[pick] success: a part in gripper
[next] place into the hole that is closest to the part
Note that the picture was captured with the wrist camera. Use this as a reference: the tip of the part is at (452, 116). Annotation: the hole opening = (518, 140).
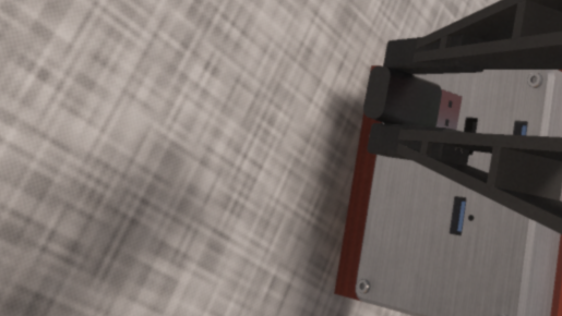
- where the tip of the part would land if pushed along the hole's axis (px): (517, 136)
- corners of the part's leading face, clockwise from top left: (449, 94), (463, 96), (455, 137), (442, 135)
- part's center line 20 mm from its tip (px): (412, 103)
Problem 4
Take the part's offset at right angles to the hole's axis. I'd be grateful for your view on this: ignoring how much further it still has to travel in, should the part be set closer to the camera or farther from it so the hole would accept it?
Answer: closer
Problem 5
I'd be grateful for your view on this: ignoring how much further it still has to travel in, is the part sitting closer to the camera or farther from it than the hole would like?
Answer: farther
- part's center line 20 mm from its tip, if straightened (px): (409, 102)
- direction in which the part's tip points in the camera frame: [0.63, 0.21, 0.75]
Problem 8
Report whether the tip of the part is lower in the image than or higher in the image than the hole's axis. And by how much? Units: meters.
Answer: 0.0010 m higher
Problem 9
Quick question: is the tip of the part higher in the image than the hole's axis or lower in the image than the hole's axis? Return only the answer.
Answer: higher
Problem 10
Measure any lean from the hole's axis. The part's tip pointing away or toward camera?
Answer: away
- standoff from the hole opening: 0.0354 m
